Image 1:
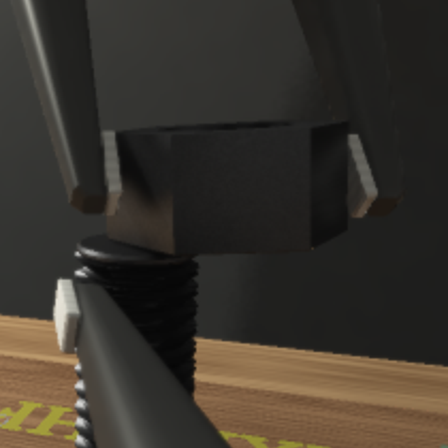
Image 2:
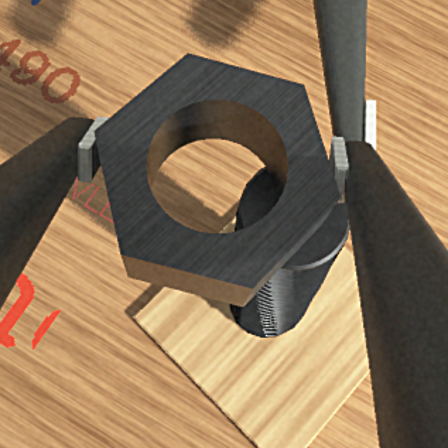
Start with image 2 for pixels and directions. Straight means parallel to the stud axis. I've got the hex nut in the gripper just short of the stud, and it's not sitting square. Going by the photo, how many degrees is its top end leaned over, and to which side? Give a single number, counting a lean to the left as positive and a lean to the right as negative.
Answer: -2°
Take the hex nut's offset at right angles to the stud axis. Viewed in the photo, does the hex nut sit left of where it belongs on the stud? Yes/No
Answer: Yes
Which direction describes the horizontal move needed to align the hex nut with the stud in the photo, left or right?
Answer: Right
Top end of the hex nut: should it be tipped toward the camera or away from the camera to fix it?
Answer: away
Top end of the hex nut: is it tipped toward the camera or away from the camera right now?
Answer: toward
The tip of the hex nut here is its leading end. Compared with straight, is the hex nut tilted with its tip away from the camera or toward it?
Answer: It's tilted with its tip away from the camera.
